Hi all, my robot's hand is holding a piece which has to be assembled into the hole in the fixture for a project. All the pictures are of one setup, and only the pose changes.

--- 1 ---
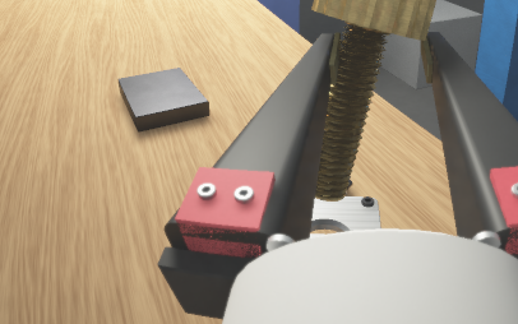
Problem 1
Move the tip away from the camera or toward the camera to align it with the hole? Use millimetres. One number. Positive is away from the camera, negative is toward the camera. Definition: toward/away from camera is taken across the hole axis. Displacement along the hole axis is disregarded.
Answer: -1.8
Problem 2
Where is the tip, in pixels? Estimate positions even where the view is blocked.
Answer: [322, 191]

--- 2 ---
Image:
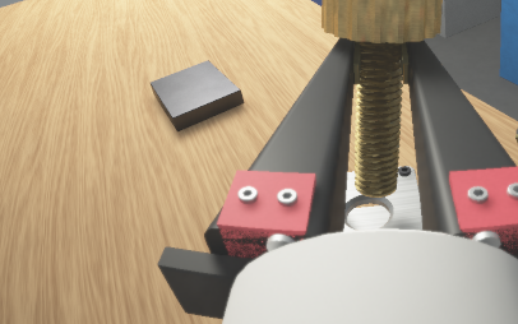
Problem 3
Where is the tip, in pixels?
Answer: [376, 186]

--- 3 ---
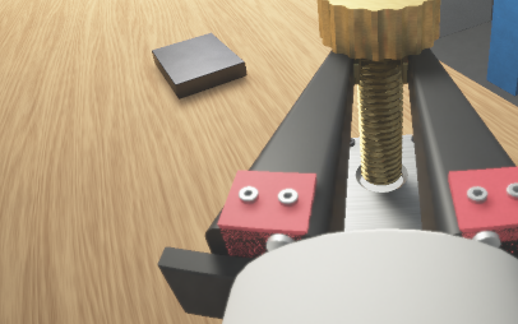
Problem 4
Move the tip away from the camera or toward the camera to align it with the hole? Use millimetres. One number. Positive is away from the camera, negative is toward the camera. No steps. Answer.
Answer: 0.0
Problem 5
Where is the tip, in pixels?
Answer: [381, 173]

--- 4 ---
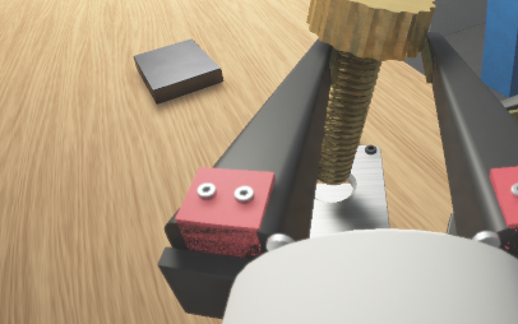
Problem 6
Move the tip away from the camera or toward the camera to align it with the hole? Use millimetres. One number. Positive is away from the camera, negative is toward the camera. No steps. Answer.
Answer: 2.7
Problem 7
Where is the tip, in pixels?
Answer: [329, 172]

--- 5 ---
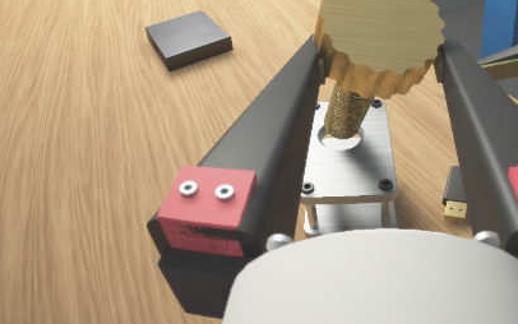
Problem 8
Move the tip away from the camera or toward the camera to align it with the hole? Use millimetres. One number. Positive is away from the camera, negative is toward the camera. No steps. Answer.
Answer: -3.3
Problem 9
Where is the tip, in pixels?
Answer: [341, 123]
